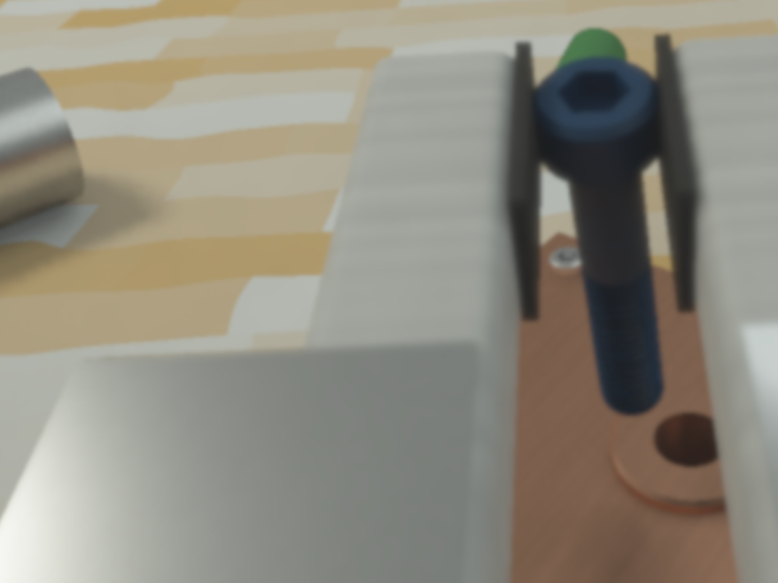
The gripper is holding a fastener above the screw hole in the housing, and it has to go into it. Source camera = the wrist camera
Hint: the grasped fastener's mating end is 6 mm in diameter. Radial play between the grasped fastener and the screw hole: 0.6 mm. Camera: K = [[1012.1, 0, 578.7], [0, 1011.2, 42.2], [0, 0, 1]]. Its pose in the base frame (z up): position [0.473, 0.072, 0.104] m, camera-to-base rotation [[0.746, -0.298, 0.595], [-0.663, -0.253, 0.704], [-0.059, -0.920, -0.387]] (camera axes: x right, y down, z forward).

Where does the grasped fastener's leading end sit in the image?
(632, 389)

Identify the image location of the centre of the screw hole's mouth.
(690, 438)

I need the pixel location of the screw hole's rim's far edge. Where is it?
(688, 412)

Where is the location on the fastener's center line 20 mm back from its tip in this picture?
(613, 240)

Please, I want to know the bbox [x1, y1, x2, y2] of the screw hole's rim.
[653, 412, 727, 467]

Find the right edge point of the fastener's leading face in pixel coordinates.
(664, 388)

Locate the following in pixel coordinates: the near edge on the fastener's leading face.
(632, 417)

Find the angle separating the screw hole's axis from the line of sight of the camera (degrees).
45.7

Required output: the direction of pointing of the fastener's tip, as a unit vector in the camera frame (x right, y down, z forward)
[0.11, 0.80, 0.59]

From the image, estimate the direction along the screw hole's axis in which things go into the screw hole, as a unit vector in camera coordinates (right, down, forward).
[0.06, 0.92, 0.39]

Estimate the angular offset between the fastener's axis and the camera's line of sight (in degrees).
34.8

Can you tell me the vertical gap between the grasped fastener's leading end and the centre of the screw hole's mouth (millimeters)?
9.2

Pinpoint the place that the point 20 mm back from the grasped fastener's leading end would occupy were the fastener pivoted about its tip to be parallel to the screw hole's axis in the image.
(623, 202)

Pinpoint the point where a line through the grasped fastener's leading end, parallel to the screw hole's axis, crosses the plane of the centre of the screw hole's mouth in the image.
(636, 465)

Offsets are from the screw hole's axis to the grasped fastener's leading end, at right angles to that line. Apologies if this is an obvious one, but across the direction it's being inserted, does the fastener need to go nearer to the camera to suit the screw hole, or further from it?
further

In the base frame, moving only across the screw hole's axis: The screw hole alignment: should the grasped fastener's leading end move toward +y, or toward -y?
-y

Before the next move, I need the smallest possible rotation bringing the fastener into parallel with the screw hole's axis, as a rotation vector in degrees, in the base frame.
[-8, 11, 0]

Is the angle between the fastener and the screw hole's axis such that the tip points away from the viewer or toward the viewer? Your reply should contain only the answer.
Away

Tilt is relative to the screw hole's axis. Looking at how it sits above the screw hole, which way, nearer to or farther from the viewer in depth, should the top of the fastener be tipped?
Away from the viewer

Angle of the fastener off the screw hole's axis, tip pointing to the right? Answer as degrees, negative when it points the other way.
2.2
